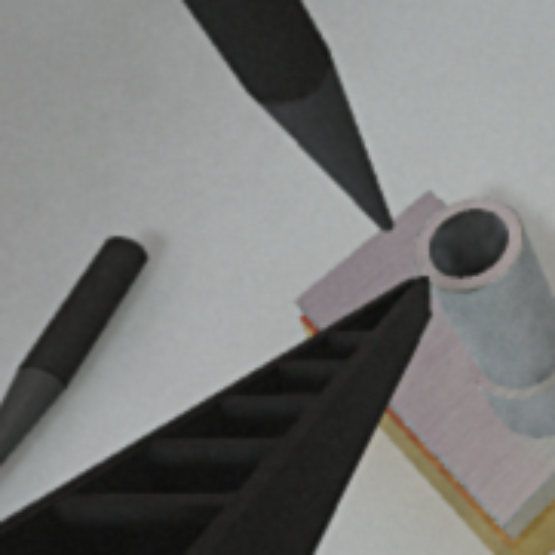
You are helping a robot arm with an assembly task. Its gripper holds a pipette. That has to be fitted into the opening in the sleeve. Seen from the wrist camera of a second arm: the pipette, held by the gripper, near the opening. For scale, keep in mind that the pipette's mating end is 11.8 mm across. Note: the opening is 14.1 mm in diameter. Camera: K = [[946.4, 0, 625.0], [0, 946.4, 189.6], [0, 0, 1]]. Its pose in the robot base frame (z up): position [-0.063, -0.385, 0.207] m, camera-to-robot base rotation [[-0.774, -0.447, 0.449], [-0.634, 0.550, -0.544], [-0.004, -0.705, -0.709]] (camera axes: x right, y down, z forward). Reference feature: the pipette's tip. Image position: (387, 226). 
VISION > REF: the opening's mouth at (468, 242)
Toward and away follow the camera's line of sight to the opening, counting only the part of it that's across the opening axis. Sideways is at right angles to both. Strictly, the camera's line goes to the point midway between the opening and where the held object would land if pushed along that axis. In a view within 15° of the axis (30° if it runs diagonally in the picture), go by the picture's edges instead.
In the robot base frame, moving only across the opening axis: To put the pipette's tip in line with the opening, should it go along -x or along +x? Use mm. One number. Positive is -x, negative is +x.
9.1
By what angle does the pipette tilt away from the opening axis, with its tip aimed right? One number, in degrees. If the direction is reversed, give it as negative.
0
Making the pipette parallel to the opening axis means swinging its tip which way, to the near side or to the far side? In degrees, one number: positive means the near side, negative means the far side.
0
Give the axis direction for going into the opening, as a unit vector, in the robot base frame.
[-0.02, -0.21, -0.98]
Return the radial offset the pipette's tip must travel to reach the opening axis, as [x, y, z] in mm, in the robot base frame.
[-9.1, -7.3, 1.8]
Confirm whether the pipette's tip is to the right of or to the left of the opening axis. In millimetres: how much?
left, 10.2 mm
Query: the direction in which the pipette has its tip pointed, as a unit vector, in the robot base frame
[-0.02, -0.21, -0.98]
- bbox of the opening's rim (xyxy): [428, 208, 508, 278]
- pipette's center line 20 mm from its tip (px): (340, 151)
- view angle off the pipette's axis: 41°
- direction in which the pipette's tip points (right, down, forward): [0.15, 0.59, 0.80]
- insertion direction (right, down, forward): [0.15, 0.59, 0.80]
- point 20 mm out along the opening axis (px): (431, 171)
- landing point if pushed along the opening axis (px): (402, 249)
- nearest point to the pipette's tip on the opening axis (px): (456, 219)
